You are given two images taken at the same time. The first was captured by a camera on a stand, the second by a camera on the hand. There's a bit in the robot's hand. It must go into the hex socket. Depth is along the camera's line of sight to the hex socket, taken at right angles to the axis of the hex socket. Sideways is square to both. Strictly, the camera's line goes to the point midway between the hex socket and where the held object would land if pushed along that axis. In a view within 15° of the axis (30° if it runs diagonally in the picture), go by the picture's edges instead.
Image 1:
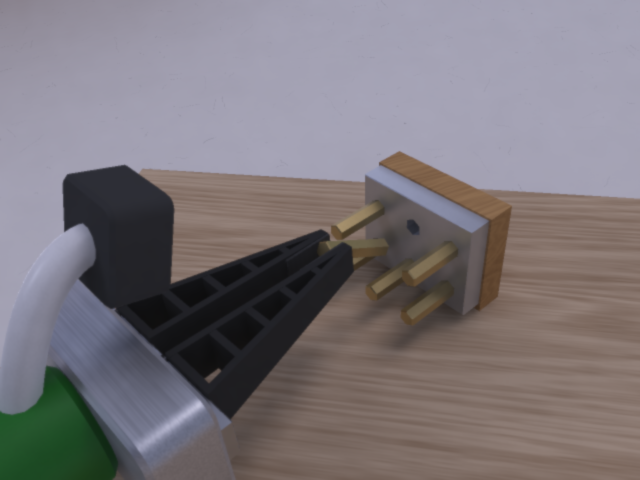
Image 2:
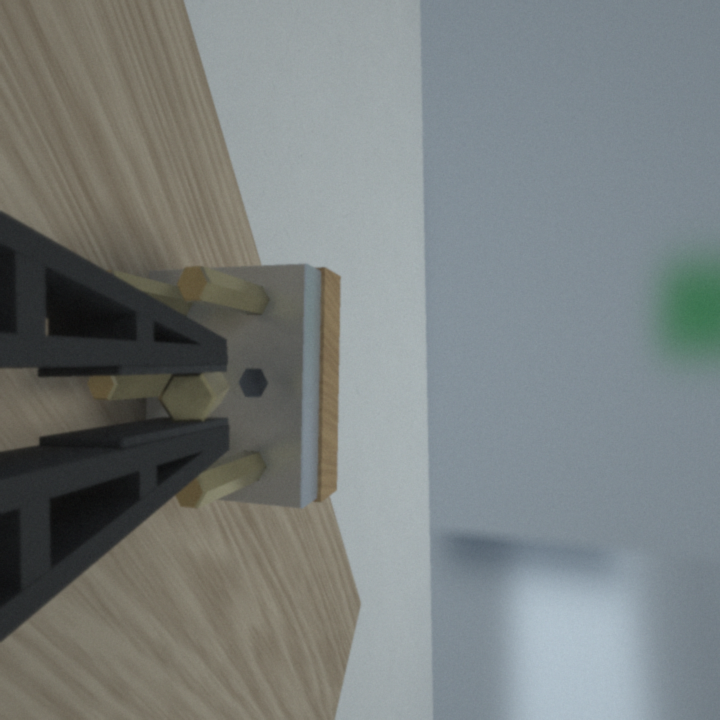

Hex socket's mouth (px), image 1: [413, 227]
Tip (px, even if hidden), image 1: [381, 247]
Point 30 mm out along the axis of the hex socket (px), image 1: [371, 253]
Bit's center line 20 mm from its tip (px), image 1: [355, 248]
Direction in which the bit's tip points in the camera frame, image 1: [0.68, -0.03, 0.73]
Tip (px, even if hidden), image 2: [210, 386]
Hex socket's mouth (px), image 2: [253, 382]
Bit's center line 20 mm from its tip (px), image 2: [202, 391]
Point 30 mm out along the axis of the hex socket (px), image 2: [193, 386]
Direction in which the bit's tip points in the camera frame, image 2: [-0.21, 0.01, 0.98]
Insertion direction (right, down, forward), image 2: [0.27, 0.02, 0.96]
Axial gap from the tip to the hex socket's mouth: 23.3 mm
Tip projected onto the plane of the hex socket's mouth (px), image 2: [254, 384]
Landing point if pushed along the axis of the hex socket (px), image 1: [413, 226]
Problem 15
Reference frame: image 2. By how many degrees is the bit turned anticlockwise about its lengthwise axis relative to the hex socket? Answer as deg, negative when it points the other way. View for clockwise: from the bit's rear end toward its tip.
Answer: 2
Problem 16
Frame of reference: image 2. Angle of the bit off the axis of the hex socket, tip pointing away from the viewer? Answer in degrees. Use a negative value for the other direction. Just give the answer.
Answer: 28
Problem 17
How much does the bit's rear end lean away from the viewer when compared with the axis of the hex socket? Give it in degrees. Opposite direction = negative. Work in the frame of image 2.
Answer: -28
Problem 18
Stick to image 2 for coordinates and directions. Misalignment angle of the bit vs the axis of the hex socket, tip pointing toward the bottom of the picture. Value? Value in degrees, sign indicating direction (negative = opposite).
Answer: -2
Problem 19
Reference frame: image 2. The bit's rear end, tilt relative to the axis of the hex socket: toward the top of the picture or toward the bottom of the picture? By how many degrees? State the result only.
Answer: Down, 2°
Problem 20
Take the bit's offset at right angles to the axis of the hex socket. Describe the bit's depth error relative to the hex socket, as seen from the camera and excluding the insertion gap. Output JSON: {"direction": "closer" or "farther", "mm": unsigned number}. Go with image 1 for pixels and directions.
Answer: {"direction": "closer", "mm": 0.6}
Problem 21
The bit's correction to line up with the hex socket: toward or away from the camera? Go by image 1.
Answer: Away
